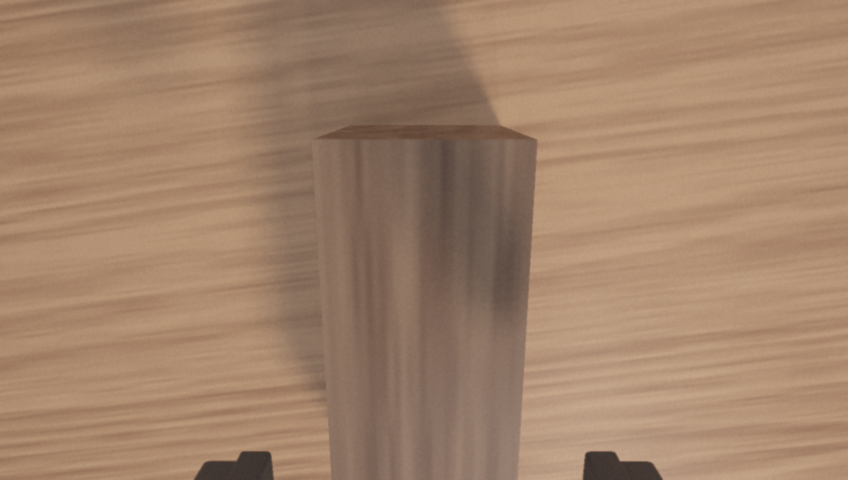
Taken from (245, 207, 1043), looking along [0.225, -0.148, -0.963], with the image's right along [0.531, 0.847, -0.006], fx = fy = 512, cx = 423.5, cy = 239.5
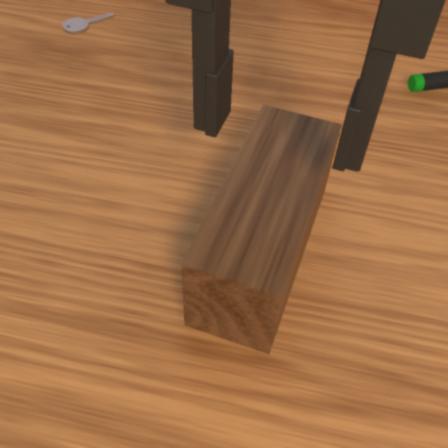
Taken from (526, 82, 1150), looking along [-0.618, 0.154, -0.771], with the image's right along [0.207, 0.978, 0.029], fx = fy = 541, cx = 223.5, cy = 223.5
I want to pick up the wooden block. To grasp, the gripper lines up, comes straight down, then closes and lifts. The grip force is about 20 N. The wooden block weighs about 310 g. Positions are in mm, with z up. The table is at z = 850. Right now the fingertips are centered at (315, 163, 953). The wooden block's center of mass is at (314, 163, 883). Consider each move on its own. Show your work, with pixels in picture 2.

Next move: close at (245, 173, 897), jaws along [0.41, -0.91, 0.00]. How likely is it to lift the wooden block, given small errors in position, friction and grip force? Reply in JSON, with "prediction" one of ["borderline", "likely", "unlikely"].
Open fingertips: (220, 149) and (291, 115)
Their height above the table: 47 mm
Way in: clear.
The fingers overlap it by 19 mm from their tips.
They meet a corner or a slope.
That's too steep for friction to hold.
Answer: {"prediction": "unlikely"}

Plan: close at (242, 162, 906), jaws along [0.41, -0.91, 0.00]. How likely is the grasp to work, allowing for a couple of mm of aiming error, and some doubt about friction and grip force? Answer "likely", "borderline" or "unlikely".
Open fingertips: (204, 138) and (277, 104)
Their height above the table: 56 mm
Way in: clear.
The fingers overlap it by 9 mm from their tips.
They only catch its edge, so the first finger pushes it aside.
Answer: unlikely

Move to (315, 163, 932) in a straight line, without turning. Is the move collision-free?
Path of the gripper's tip: (279, 138) to (275, 166)
Height above the table: 103 mm to 82 mm
Nothing is in the way.
Answer: Yes

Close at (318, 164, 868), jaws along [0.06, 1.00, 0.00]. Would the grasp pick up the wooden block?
Open fingertips: (219, 245) and (314, 235)
Their height above the table: 18 mm
Way in: a finger hits the wooden block at (223, 211).
Answer: No.

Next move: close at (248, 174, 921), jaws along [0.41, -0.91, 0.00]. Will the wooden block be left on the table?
Open fingertips: (223, 126) and (297, 92)
Their height above the table: 71 mm
Way in: clear.
Between the pads: nothing. They close 5 mm short of it.
Answer: Yes.
